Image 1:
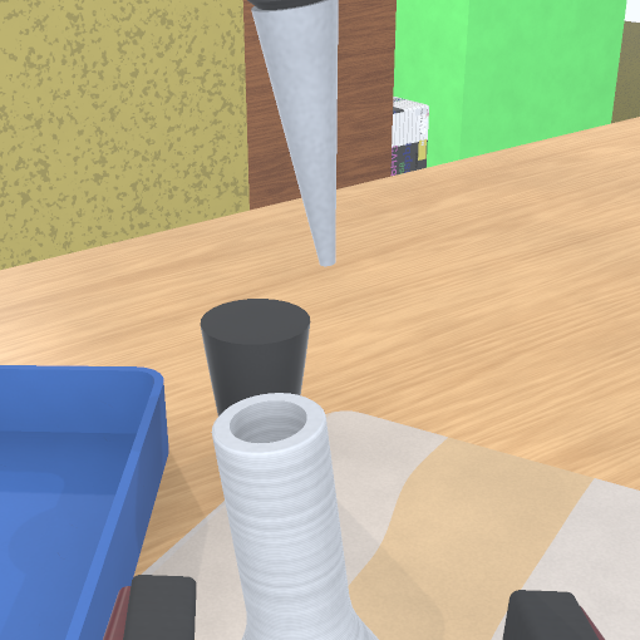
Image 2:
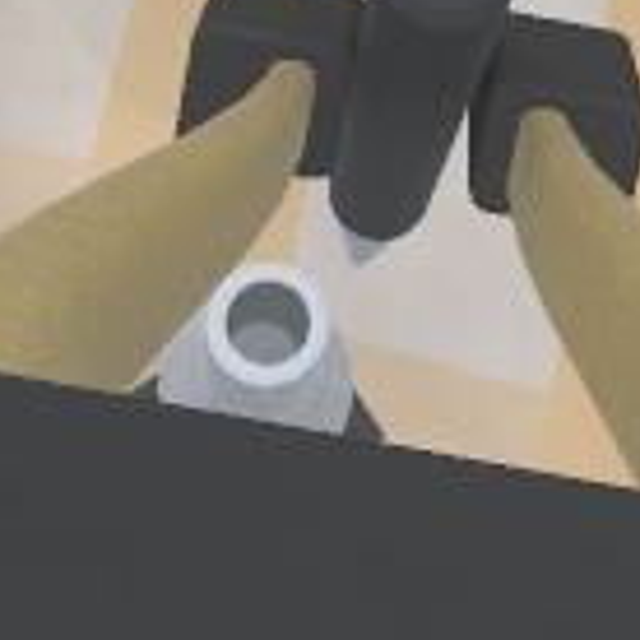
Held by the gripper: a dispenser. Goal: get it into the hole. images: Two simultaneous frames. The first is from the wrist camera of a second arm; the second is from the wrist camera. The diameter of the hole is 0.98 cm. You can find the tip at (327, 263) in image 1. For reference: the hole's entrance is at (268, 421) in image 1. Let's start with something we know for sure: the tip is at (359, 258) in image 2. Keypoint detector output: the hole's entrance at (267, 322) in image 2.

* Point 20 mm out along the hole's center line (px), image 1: (244, 275)
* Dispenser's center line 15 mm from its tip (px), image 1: (311, 135)
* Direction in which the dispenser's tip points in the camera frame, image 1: [0.17, 0.88, 0.44]
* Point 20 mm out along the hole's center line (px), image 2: (273, 290)
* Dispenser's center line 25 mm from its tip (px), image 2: (375, 202)
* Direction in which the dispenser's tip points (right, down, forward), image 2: [-0.10, 0.37, 0.92]
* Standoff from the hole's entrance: 20.1 mm
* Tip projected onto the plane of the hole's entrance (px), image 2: (346, 293)
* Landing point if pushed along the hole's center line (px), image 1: (345, 412)
